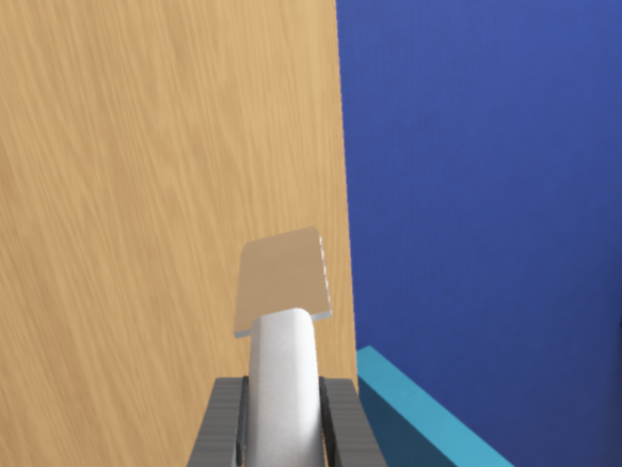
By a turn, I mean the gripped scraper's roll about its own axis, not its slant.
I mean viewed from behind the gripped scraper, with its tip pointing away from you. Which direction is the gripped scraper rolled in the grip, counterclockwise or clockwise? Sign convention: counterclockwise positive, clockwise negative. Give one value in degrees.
15

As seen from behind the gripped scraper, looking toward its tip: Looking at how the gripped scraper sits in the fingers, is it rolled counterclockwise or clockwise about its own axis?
Counterclockwise

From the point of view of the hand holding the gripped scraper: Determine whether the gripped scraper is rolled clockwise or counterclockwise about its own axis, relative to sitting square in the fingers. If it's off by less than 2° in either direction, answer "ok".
Counterclockwise
